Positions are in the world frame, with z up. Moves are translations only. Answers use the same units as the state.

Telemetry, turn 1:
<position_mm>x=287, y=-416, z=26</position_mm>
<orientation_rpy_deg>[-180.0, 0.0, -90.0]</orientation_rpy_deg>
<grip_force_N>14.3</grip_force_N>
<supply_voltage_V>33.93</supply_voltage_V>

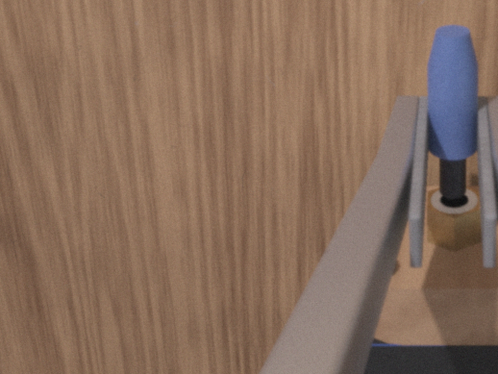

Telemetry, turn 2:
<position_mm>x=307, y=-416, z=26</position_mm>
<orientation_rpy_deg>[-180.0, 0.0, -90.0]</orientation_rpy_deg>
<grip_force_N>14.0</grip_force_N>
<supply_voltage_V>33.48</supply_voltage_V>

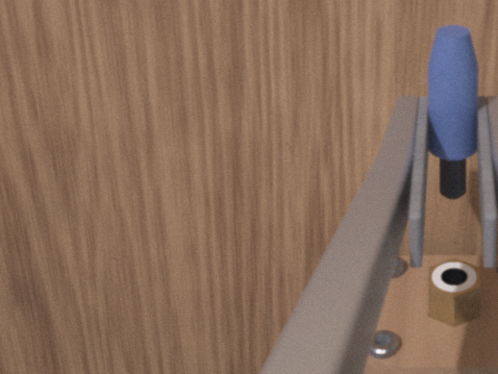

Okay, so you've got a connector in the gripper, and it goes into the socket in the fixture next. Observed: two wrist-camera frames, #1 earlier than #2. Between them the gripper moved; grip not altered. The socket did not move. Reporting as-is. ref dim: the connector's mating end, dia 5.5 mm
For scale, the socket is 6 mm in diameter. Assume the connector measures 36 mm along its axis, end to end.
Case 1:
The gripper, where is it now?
x=307, y=-416, z=26
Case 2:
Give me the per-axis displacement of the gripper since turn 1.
x=20, y=0, z=0
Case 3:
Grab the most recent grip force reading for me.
14.0 N
